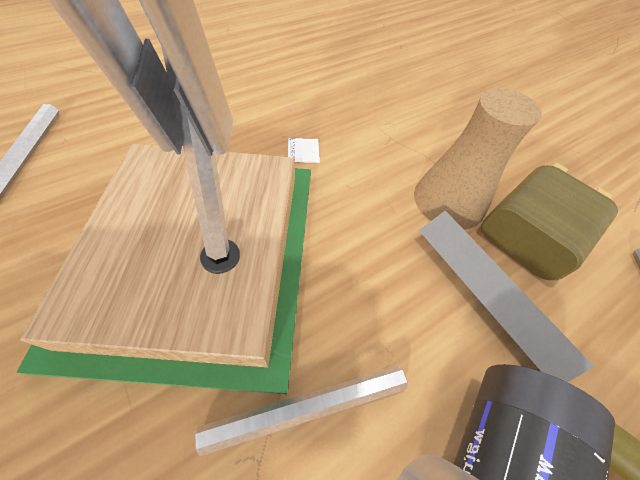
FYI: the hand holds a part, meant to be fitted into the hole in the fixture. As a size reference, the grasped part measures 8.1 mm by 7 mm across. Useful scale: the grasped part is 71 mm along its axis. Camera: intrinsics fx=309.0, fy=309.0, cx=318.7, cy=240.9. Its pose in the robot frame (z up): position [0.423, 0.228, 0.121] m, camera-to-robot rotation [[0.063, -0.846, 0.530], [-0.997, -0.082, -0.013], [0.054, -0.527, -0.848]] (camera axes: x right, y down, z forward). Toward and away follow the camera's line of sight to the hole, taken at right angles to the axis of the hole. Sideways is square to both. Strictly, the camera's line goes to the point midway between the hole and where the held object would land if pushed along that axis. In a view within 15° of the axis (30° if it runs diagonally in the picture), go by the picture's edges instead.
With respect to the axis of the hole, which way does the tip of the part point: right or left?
left

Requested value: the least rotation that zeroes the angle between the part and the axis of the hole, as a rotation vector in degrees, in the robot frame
[0, -18, 0]

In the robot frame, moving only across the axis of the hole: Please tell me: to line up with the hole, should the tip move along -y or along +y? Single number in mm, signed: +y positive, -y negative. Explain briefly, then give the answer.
Move right ≈ 0.2 mm, along [0.54, -0.84, 0.00]
Move farther from the camera ≈ 1.4 mm, along [0.84, 0.54, 0.00]
y: 0.2 × -0.84 + 1.4 × 0.54 = 0.6 mm
Answer: 0.6

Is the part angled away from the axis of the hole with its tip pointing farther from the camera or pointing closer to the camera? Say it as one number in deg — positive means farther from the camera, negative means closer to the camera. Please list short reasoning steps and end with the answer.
Tip at [218, 253]
30 mm back along its center line: [204, 176]
If it were straight, that would be at [193, 198]
The difference has a component of 21.1 px farther from the camera
At about 2.66 px/mm, that's 21.1 / 2.66 = 7.9 mm
Its tail end leans asin(7.9 / 30) = 15° that way, so its tip points closer to the camera
Answer: -15

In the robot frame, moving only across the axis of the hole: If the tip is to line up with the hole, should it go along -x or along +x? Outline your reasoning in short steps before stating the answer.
Move right ≈ 0.2 mm, along [0.54, -0.84, 0.00]
Move farther from the camera ≈ 1.4 mm, along [0.84, 0.54, 0.00]
x: 0.2 × 0.54 + 1.4 × 0.84 = 1.3 mm
Answer: +x

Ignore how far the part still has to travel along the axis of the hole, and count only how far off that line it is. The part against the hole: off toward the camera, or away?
toward the camera

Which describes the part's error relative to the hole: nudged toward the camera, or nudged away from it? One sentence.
It's nudged toward the camera.

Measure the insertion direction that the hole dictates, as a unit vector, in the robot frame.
[0.00, 0.00, -1.00]
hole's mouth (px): [219, 254]
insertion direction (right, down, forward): [-0.05, 0.53, 0.85]
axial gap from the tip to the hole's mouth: 3.5 mm
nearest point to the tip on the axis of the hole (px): [217, 249]
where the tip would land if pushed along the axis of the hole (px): [220, 257]
